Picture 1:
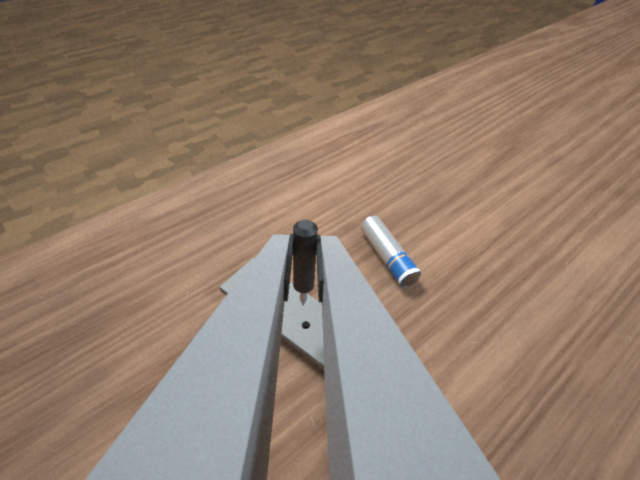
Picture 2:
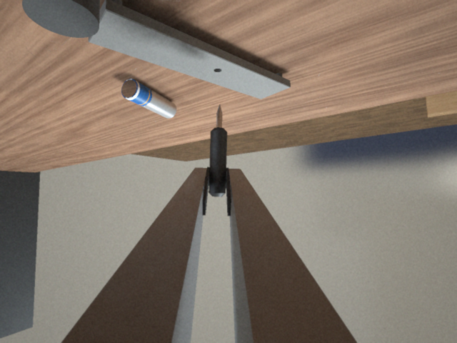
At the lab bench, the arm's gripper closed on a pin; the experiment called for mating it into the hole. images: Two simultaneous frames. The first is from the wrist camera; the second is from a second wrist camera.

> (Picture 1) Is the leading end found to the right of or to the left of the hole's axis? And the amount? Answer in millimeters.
left, 0.8 mm

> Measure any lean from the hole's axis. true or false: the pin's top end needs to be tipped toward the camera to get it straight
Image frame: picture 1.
true

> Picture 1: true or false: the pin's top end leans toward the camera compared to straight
false

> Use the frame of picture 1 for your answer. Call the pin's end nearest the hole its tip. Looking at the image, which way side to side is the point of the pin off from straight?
Left

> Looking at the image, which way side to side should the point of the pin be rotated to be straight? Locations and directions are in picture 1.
Right
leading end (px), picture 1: (303, 305)
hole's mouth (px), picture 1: (305, 325)
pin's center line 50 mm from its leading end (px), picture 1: (305, 229)
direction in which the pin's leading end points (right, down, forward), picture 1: [-0.05, 0.71, 0.70]
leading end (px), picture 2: (219, 104)
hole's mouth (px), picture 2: (217, 70)
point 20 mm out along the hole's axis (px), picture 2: (218, 103)
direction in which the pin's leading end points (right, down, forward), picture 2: [0.03, -1.00, 0.04]
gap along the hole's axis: 20.8 mm
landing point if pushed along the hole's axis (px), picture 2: (219, 69)
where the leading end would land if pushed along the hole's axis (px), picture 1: (304, 326)

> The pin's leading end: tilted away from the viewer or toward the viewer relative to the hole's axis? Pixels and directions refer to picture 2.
toward

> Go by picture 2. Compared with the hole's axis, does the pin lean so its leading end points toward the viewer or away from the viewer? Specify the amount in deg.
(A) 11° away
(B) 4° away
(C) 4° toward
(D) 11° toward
C
